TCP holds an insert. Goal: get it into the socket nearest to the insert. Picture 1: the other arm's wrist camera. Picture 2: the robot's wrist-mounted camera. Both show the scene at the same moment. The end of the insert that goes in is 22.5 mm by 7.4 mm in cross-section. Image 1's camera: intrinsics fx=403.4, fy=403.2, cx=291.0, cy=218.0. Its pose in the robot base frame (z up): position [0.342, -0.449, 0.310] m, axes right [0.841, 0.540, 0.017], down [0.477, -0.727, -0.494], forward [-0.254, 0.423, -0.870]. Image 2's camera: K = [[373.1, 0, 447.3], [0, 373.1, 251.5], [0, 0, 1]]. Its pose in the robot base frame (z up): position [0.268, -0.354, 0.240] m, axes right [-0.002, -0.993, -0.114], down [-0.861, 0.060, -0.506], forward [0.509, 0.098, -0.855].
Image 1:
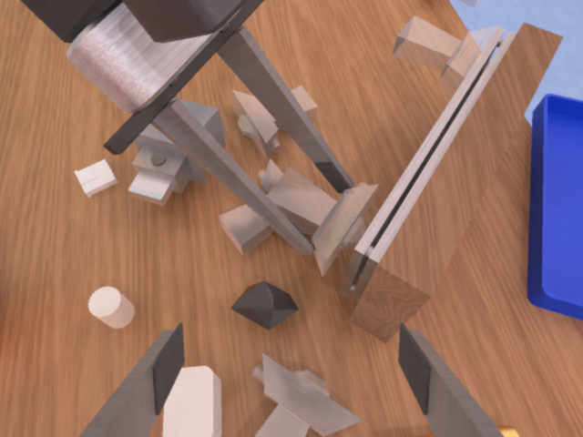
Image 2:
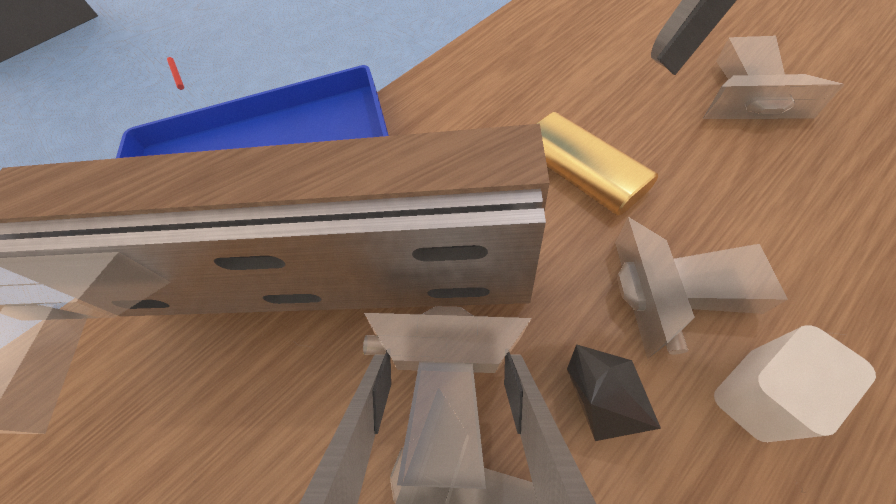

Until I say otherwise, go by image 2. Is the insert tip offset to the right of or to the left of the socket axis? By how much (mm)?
left, 3.9 mm
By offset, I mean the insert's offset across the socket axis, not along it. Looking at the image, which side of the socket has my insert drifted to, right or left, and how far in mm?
Left, 3.9 mm
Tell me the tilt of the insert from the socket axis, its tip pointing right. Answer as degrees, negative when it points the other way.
+1
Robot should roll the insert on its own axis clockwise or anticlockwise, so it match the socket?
anticlockwise
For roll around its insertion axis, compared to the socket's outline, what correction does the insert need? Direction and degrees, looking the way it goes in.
Counterclockwise 7°
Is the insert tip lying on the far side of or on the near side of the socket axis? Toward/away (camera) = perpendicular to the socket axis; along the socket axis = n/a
far side
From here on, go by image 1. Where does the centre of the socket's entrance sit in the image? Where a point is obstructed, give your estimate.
(366, 245)
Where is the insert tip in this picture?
(361, 237)
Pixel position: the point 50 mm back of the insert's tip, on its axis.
(288, 194)
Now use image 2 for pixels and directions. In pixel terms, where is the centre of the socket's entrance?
(458, 292)
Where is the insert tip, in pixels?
(448, 308)
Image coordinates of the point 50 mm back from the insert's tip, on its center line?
(442, 458)
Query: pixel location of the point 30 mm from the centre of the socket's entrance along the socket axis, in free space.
(458, 374)
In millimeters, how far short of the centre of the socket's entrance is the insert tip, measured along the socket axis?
5.0 mm
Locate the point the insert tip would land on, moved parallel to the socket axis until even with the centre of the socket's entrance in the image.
(448, 296)
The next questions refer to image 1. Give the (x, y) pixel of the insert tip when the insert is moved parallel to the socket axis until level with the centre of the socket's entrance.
(369, 241)
